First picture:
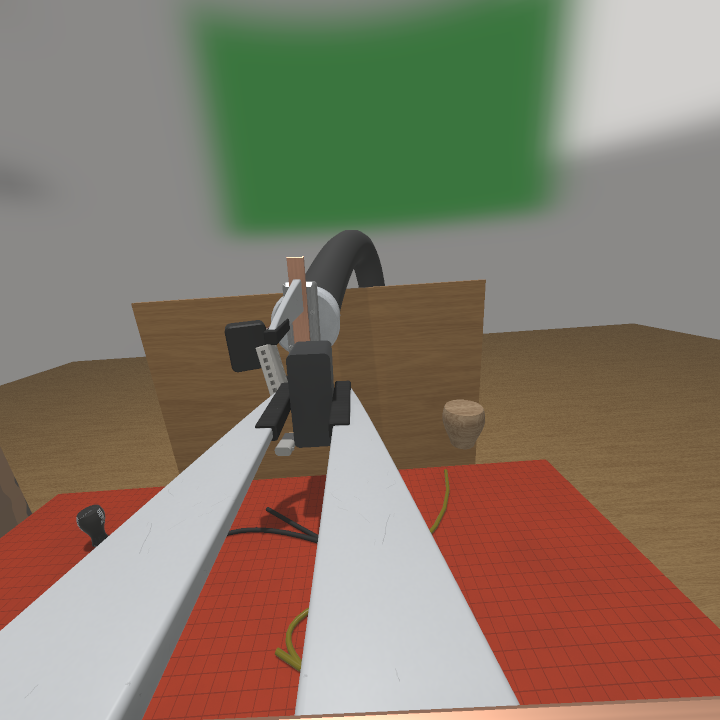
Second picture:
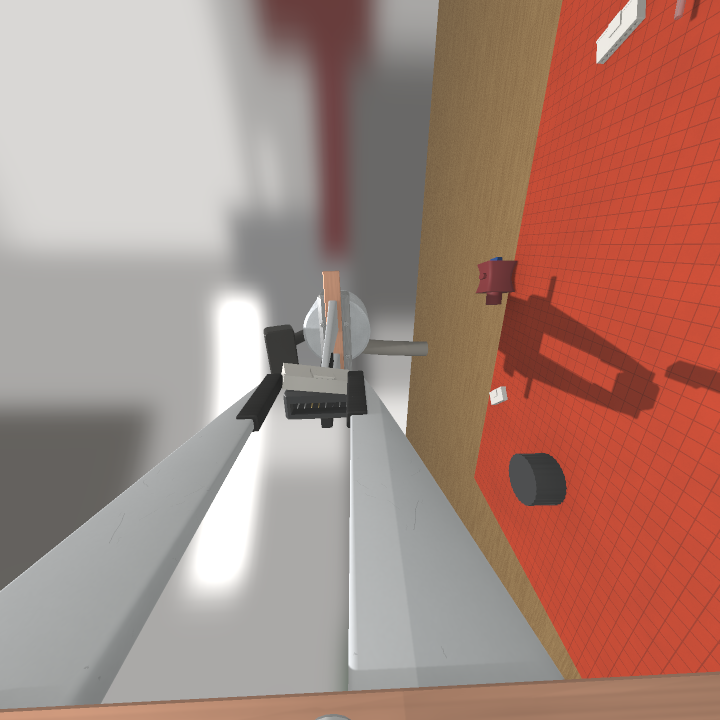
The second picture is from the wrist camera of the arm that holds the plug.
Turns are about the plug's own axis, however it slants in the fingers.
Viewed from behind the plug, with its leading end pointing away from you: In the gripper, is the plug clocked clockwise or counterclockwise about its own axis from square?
clockwise
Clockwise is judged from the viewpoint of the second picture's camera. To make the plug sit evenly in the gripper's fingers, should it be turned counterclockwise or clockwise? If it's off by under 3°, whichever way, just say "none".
counterclockwise
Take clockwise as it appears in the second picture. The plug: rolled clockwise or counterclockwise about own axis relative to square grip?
clockwise
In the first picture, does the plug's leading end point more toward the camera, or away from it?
toward
